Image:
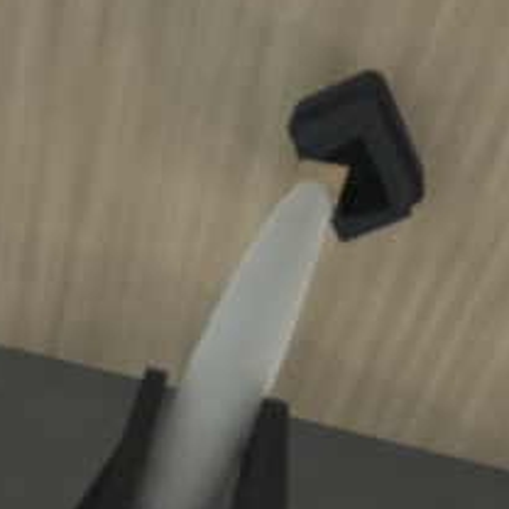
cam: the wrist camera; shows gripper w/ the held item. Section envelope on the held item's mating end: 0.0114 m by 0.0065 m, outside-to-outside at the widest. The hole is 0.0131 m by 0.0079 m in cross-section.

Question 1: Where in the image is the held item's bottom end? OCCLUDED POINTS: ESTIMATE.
[316, 192]
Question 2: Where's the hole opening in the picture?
[353, 182]
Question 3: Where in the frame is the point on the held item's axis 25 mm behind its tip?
[275, 283]
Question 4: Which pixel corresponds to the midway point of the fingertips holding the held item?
[206, 417]
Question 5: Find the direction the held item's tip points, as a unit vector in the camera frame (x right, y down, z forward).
[0.22, -0.63, 0.75]
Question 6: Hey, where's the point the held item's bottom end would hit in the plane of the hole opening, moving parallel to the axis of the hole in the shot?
[321, 170]
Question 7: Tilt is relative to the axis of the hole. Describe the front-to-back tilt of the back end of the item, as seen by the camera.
Leaning away from the camera
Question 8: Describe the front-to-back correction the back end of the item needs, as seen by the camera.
Leaning toward the camera
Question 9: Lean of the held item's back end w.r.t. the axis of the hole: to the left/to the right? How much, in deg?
6° left
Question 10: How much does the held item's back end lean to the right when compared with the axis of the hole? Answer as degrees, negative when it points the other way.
-6
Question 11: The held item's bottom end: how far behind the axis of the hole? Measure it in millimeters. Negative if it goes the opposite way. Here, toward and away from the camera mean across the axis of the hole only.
-1.0
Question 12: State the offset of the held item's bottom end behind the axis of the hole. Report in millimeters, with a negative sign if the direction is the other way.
-1.0
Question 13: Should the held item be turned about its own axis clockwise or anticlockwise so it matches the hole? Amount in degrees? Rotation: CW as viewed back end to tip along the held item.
42° anticlockwise
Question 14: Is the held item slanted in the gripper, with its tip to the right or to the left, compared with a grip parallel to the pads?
right
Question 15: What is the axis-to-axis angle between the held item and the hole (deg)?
7
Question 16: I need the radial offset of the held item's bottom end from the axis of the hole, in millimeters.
5.3
